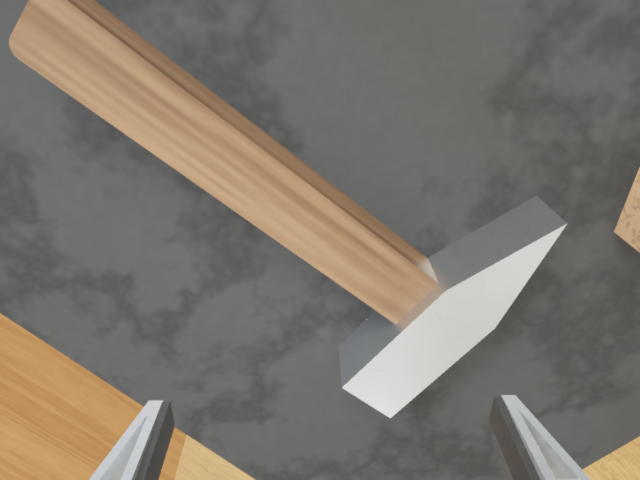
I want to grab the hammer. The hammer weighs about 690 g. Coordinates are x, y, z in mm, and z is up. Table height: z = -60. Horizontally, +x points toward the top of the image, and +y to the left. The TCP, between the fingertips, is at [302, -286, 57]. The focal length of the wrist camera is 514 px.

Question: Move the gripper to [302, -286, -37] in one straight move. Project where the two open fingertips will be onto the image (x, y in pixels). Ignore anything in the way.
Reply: [229, 236] and [416, 234]

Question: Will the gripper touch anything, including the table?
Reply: No.

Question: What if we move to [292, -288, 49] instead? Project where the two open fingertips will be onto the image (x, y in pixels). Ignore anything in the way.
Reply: [193, 420] and [483, 415]

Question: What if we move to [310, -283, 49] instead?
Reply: [162, 361] and [470, 356]

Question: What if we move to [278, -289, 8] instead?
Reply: [224, 356] and [441, 353]

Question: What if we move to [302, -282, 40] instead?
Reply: [173, 364] and [455, 360]

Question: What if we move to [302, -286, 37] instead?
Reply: [191, 357] and [467, 353]

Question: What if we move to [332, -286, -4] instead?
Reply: [207, 195] and [443, 193]

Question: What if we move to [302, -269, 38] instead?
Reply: [123, 359] and [401, 355]
